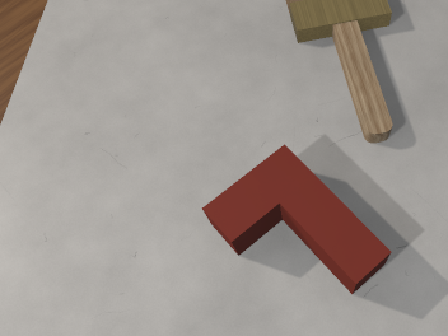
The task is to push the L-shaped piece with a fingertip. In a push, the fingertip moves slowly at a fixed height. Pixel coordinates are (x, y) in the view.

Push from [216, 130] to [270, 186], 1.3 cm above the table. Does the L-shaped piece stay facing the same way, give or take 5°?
Yes.
